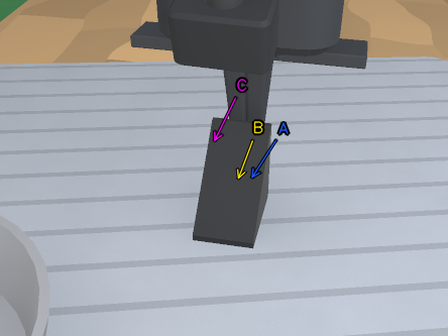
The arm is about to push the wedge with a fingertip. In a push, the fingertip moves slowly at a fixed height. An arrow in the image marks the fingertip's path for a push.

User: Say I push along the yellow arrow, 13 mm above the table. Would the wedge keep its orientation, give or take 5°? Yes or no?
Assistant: Yes
